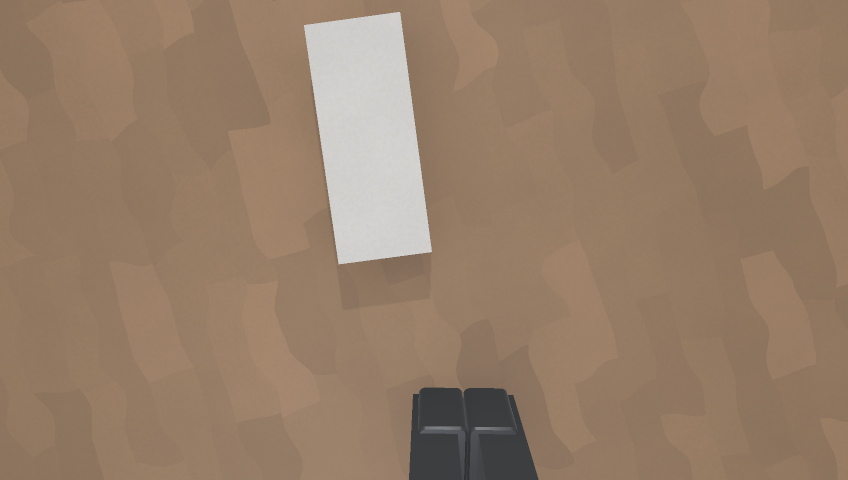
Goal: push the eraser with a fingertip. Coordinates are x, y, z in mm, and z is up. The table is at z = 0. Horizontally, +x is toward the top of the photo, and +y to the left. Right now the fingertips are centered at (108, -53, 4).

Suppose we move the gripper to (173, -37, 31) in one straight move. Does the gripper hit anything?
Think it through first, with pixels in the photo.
Path of the gripper's tip: (462, 420) to (396, 161)
Height above the table: 4 mm to 31 mm
Nothing is in the way.
Answer: No

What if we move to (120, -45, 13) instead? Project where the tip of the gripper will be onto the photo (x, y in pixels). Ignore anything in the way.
(432, 385)
